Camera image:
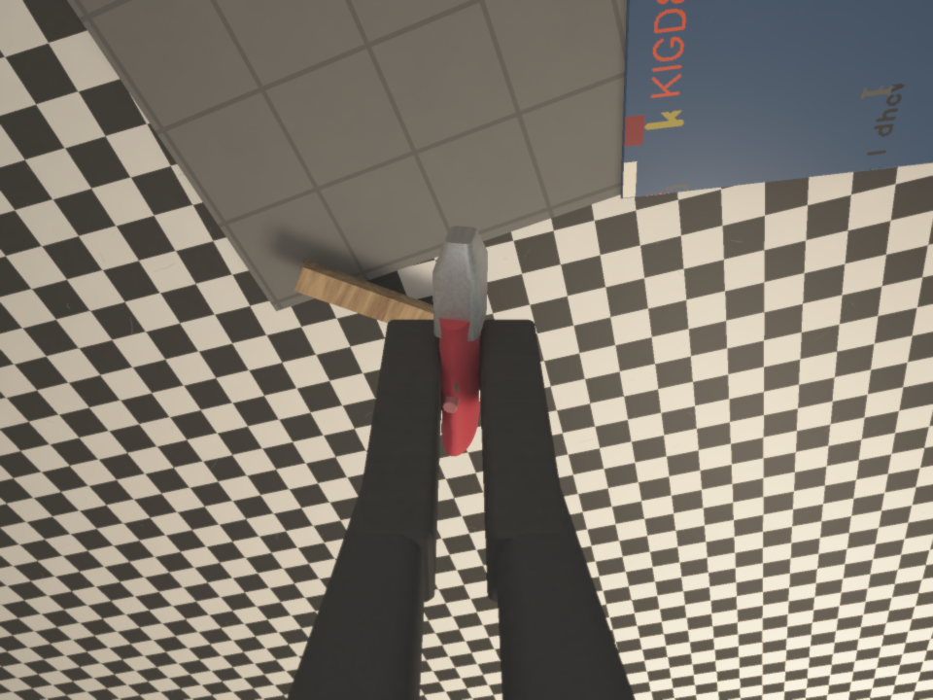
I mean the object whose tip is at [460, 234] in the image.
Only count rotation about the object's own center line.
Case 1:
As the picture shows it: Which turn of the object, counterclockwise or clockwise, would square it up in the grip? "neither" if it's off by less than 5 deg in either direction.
counterclockwise
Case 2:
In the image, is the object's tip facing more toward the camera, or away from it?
toward
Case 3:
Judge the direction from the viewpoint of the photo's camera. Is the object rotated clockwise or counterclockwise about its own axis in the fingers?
clockwise
